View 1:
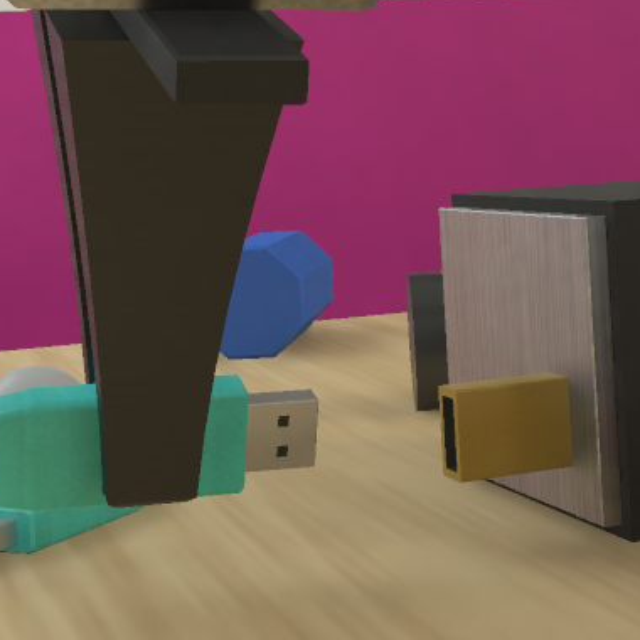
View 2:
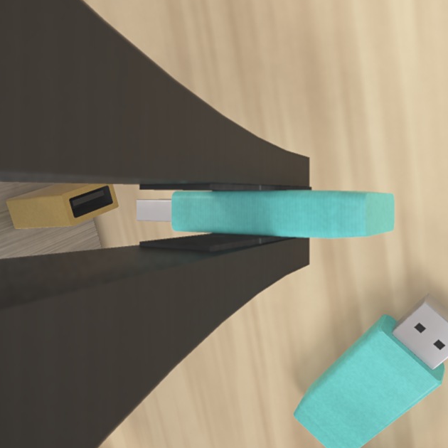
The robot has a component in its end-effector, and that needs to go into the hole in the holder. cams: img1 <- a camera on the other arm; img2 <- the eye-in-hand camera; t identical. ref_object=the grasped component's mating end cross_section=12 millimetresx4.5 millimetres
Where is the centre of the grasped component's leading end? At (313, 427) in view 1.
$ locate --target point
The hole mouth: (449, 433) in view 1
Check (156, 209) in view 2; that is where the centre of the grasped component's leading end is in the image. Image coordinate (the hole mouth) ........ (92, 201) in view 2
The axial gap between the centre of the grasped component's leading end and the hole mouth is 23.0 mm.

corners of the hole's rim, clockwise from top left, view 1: (442, 395), (453, 398), (457, 473), (446, 468)
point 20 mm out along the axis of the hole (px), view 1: (336, 448)
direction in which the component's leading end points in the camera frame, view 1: [0.94, -0.02, 0.33]
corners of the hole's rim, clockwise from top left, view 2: (68, 198), (108, 184), (113, 203), (74, 218)
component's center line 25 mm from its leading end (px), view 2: (252, 211)
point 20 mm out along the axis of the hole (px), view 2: (154, 195)
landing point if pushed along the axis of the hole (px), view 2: (83, 214)
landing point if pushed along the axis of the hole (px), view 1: (443, 411)

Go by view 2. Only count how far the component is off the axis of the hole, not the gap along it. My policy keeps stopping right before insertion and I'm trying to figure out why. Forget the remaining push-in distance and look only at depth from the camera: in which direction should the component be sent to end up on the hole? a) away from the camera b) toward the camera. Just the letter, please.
a

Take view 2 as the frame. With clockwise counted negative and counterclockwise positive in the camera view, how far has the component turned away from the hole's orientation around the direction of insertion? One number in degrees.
-16°

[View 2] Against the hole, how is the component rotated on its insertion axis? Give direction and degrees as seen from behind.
Clockwise 16°

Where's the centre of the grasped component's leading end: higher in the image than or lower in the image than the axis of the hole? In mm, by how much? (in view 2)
3.0 mm lower

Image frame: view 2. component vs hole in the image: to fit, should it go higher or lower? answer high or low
high

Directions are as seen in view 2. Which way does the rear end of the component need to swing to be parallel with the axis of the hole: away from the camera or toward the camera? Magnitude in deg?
1° away

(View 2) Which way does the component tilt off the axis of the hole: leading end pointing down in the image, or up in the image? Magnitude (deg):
4° up

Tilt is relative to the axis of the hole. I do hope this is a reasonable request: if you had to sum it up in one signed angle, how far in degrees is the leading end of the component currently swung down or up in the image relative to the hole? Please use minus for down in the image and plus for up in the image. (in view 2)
+4°

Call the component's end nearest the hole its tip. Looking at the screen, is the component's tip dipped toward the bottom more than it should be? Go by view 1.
Yes

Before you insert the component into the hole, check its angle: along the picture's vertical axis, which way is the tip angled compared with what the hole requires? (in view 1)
Down
